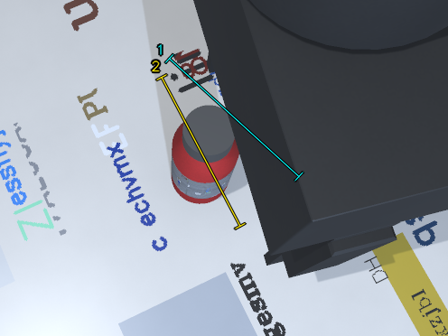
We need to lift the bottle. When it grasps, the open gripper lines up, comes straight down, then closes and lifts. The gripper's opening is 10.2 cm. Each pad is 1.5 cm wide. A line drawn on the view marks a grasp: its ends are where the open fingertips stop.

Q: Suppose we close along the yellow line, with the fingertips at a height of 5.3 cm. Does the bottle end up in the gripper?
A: Yes
